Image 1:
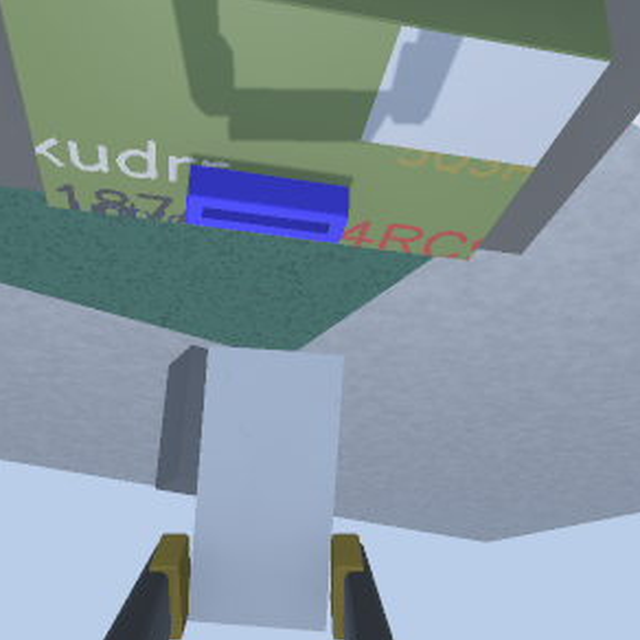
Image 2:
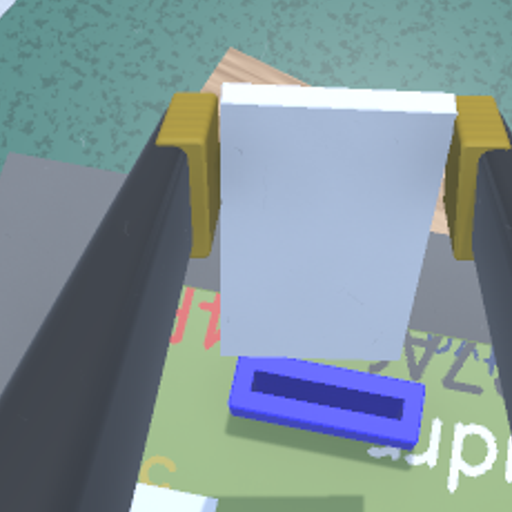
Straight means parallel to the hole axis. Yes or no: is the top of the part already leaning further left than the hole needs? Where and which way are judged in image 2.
no
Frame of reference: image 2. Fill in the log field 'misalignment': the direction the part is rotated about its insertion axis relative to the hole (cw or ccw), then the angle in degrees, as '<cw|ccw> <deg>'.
ccw 10
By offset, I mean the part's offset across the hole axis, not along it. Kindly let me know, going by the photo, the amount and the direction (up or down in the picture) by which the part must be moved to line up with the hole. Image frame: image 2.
Down, 0.9 mm
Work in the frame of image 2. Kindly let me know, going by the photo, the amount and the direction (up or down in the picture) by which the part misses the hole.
Up, 0.9 mm
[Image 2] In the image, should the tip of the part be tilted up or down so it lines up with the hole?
up
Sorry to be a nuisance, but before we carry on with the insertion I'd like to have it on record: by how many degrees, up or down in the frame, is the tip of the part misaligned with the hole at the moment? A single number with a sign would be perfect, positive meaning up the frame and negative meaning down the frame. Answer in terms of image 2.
-18°
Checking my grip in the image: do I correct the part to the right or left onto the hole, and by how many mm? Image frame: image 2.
Right, 4.4 mm
